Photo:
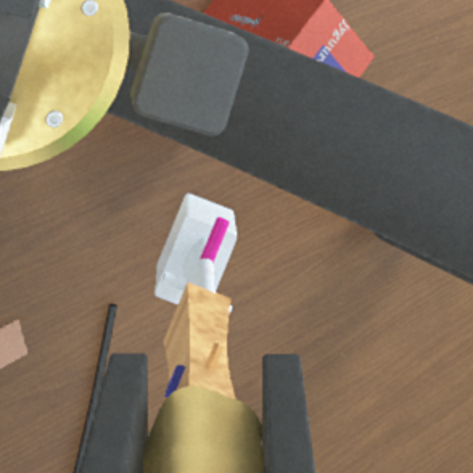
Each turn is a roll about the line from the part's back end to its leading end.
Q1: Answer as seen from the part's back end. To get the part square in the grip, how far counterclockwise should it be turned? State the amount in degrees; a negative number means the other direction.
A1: 22
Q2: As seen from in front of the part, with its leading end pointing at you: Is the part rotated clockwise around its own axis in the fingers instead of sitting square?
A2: no
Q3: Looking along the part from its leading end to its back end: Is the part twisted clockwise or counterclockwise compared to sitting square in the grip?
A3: counterclockwise
